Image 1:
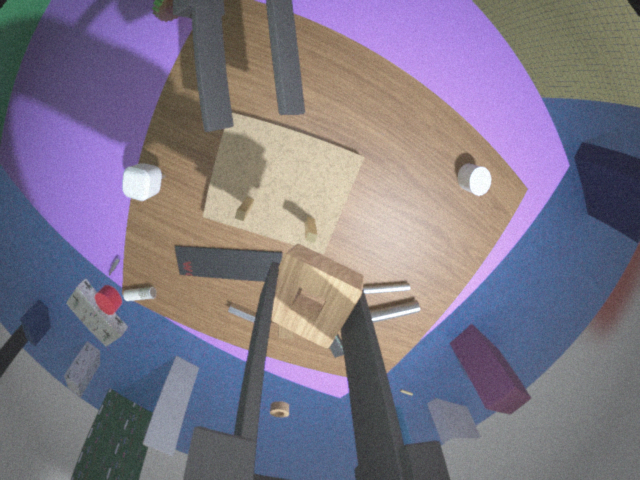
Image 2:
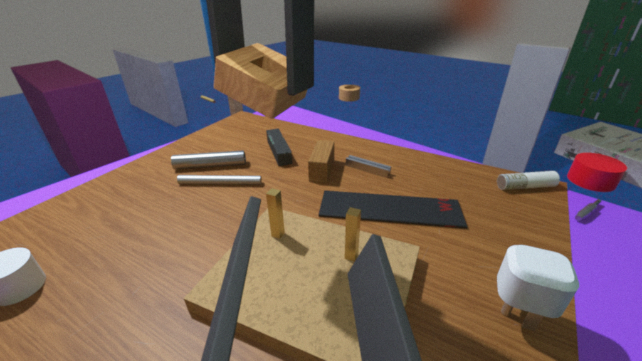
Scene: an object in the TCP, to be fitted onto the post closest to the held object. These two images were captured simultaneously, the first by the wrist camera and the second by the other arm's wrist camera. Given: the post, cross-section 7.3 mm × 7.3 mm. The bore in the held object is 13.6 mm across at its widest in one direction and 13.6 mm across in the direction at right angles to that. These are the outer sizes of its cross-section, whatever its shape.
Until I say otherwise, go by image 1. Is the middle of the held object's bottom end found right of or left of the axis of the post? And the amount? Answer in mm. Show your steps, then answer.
Leading end at (316, 289), post at (311, 237)
Gap along the axis ≈ 67.4 mm
Pushed straight on, it lands at (311, 237)
Its miss has a component of 0.0 px left
Scale that way ≈ 1.31 px/mm
Offset = 0.0 / 1.31 = 0.0 mm
So: 0.0 mm

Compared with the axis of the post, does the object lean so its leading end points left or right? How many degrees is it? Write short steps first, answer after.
Leading end at (316, 289)
10 mm back along its center line: (311, 298)
If it were straight, that would be at (317, 301)
The difference has a component of 6.0 px left
At about 2.06 px/mm, that's 6.0 / 2.06 = 2.9 mm
Its rear end leans asin(2.9 / 10) = 17° that way, so its leading end points right
So: Right, 17 degrees

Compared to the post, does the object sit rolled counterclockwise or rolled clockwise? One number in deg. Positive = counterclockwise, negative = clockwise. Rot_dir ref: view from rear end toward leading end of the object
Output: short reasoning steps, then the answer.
Across its leading end, its midline runs from (284, 272) to (349, 305)
Matched to the post, that would run from (284, 273) to (349, 304)
So it's rolled about 2° clockwise
So: -2

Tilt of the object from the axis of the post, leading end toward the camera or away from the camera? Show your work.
Leading end at (316, 289)
10 mm back along its center line: (311, 298)
If it were straight, that would be at (317, 301)
The difference has a component of 2.6 px toward the camera
At about 1.61 px/mm, that's 2.6 / 1.61 = 1.6 mm
Its rear end leans asin(1.6 / 10) = 9° that way, so its leading end points away from the camera
So: Away

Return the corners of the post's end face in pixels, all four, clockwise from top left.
(308, 232), (317, 235), (314, 243), (305, 240)

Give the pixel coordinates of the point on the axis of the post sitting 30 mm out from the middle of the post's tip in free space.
(313, 256)

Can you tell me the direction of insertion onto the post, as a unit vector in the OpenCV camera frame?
[-0.06, -0.44, 0.90]

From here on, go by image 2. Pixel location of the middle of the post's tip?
(273, 192)

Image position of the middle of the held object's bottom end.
(262, 92)

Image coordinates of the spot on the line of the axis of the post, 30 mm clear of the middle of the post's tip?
(268, 152)

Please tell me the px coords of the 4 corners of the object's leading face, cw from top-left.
(212, 87), (253, 69), (306, 96), (272, 120)

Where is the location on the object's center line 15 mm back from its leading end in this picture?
(266, 67)

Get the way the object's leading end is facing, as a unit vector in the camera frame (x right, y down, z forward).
[-0.27, 0.72, 0.64]

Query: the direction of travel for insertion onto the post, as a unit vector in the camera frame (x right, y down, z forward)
[0.03, 0.84, 0.54]

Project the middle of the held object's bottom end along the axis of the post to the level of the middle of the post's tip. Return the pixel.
(273, 192)
